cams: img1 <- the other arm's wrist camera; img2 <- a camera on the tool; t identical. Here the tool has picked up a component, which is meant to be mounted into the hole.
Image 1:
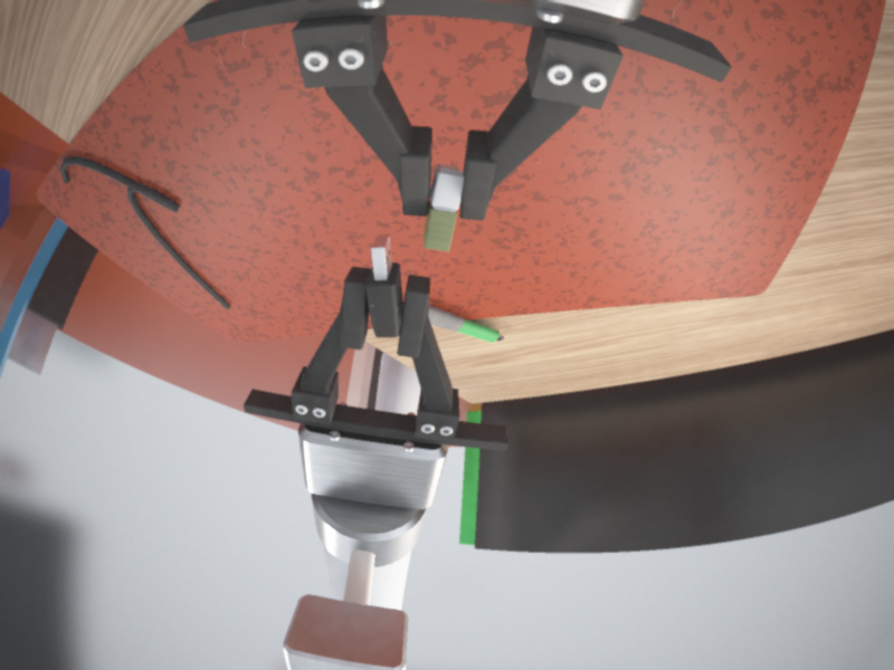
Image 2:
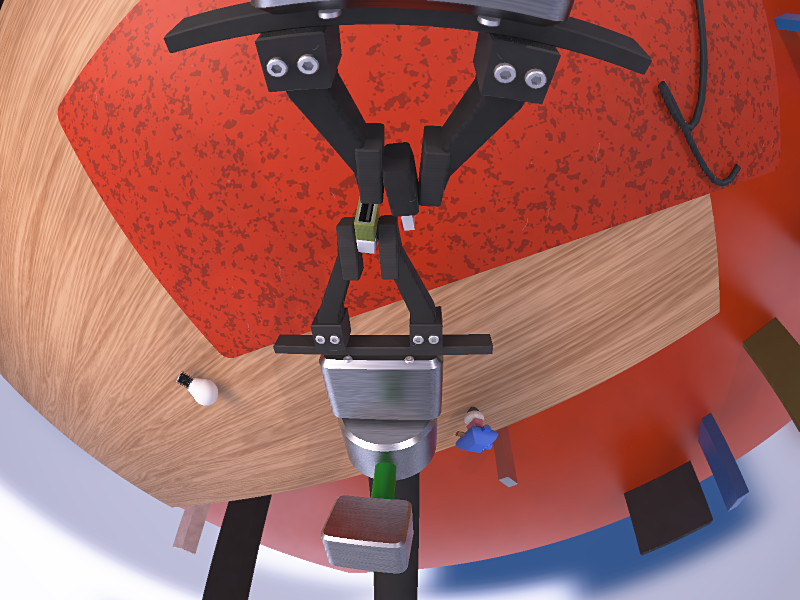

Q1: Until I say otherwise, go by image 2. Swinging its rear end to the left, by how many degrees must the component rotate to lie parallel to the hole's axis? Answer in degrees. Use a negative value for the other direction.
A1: -11
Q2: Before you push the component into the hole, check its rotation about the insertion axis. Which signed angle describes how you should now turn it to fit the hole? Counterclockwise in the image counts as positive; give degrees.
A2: -5°
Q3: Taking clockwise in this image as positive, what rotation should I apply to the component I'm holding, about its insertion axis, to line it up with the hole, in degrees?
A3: +5°
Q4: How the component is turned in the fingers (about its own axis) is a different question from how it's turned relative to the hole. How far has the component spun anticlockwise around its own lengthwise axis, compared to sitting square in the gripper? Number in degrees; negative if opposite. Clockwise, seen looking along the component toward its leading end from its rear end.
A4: 0
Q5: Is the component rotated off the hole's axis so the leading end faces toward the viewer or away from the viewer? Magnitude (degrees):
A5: Toward, 7 degrees
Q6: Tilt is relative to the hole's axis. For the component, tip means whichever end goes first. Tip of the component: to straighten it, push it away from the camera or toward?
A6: Away
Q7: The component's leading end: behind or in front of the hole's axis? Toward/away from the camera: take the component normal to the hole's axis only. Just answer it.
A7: In front
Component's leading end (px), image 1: (380, 240)
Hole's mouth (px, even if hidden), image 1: (435, 242)
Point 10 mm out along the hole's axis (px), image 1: (430, 269)
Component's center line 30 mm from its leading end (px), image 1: (388, 315)
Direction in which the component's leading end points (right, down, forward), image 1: [-0.01, -0.81, -0.59]
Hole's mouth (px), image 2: (366, 209)
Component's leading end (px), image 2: (409, 219)
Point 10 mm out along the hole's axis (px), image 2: (365, 195)
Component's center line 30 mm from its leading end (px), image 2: (398, 166)
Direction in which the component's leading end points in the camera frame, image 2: [0.16, 0.44, 0.89]
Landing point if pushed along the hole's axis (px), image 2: (409, 220)
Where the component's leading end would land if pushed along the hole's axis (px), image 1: (380, 237)
